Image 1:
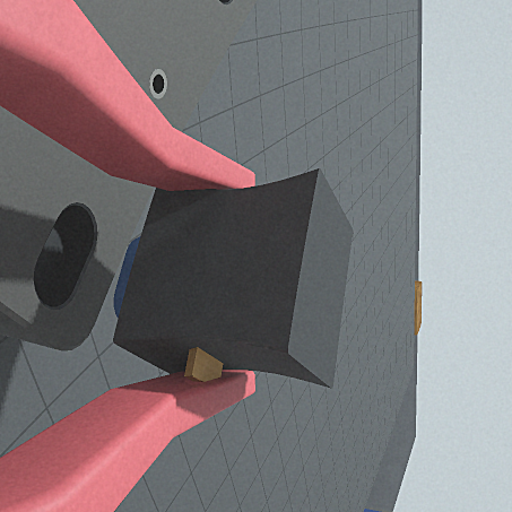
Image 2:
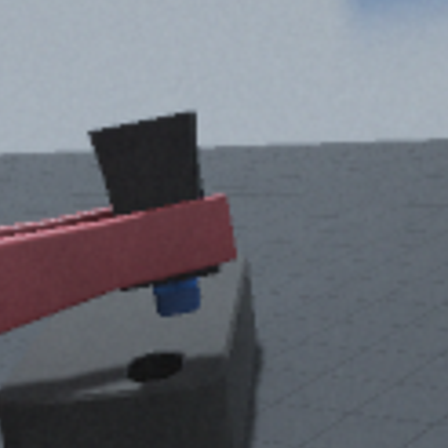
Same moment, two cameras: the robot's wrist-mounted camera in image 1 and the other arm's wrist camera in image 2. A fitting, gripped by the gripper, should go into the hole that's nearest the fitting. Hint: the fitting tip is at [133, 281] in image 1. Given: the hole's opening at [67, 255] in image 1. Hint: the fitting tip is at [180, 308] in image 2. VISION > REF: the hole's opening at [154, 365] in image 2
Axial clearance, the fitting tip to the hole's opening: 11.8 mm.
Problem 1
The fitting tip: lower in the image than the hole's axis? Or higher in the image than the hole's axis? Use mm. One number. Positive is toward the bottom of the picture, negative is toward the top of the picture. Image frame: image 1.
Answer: +2.9
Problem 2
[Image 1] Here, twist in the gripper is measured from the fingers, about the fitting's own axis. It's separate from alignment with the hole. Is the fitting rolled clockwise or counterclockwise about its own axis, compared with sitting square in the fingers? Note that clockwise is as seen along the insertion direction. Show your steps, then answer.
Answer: Across its leading end, its midline runs from [123, 323] to [145, 241]
Square in the fingers, that would run from [134, 326] to [134, 236]
So it's rolled about 24° clockwise
=> Clockwise
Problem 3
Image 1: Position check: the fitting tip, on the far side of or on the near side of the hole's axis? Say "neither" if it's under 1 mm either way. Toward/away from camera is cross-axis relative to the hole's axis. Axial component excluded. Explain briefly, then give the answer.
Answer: Image 1: leading end at [133, 281], hole at [67, 255]
Image 2: leading end at [180, 308], hole at [154, 365]
Let g be the gap along the axis, d the offset away from image 1's camera, and s the offset downward in image 1
s ≈ 2.9 mm
In image 1 it looks 13.0 mm out along the axis: 0.71 g + 0.7 d - 0.01 s = 13.0
In image 2 it looks 7.2 mm across the axis (right is positive): 0.97 d + 0.26 s = 7.2
Solving: g = 11.8 mm, d = 6.6 mm
=> Far side
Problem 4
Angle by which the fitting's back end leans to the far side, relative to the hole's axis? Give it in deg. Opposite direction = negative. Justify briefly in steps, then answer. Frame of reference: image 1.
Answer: Leading end at [133, 281]
30 mm back along its center line: [281, 281]
If it were straight, that would be at [281, 302]
The difference has a component of 1.5 px to the near side
At about 2.43 px/mm, that's 1.5 / 2.43 = 0.6 mm
Its back end leans asin(0.6 / 30) = 1° that way, so its leading end points to the far side
=> -1
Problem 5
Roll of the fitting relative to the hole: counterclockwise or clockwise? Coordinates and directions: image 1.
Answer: Counterclockwise
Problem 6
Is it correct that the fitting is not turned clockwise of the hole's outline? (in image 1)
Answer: Yes
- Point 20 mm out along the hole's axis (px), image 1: [150, 266]
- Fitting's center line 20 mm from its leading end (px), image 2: [161, 210]
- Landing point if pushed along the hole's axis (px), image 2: [187, 362]
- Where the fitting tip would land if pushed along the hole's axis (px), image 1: [88, 274]
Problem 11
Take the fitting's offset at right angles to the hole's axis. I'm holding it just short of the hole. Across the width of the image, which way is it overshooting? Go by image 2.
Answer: To the right.
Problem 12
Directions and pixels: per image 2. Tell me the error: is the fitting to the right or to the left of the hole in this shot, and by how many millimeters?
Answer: To the right, 7.2 millimeters
